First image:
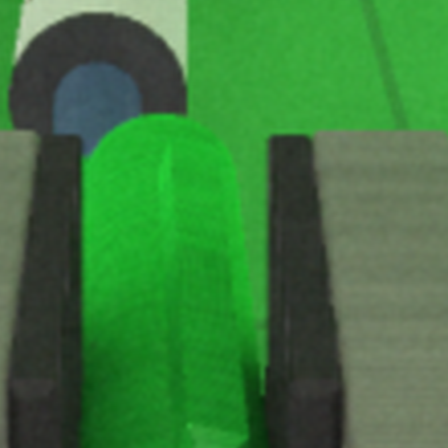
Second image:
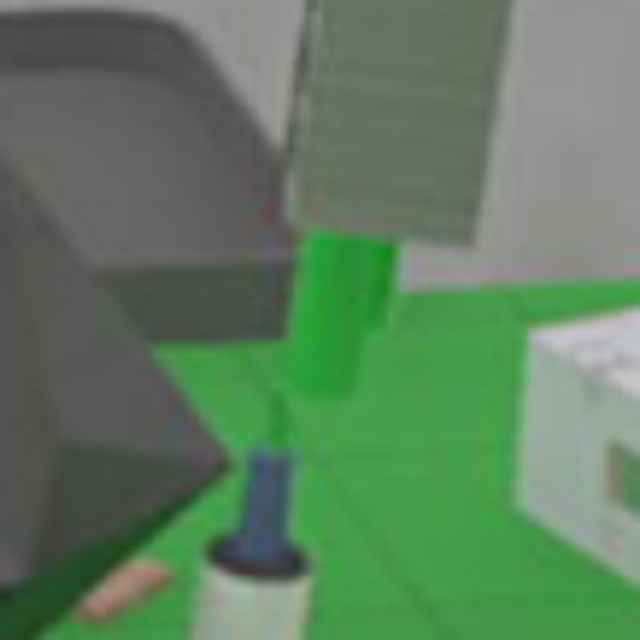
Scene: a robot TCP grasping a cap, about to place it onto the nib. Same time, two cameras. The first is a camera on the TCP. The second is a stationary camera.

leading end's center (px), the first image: (160, 184)
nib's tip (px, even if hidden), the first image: (87, 233)
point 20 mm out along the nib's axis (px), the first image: (74, 389)
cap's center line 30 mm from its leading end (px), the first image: (173, 429)
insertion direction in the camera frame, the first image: [0.00, -0.20, 0.98]
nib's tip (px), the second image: (282, 384)
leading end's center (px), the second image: (320, 387)
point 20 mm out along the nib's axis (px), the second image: (305, 226)
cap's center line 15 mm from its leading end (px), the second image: (338, 269)
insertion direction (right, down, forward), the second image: [-0.11, 0.96, 0.27]
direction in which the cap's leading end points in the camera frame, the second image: [-0.11, 0.95, 0.29]
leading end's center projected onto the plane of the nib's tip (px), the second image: (318, 403)
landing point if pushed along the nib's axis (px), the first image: (160, 171)

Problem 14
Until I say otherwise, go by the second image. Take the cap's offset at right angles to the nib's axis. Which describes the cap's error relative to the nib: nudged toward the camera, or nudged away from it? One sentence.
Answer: It's nudged toward the camera.

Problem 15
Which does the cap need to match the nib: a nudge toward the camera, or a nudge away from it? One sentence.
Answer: It needs a nudge away from the camera.

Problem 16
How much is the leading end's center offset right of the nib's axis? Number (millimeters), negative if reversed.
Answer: 4.5

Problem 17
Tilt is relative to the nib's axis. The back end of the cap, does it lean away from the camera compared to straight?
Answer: No

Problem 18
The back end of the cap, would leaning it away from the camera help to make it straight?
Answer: Yes

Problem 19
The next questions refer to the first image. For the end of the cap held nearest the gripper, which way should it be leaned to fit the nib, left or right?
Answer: left

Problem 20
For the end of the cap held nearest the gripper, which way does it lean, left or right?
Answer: right
